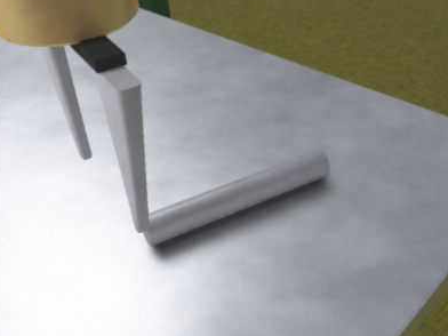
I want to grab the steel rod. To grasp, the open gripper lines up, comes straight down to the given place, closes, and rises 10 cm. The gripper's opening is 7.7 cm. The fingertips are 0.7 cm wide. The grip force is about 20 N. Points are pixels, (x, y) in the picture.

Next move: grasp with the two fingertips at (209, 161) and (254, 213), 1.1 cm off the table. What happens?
It's held firmly, and lifts cleanly.
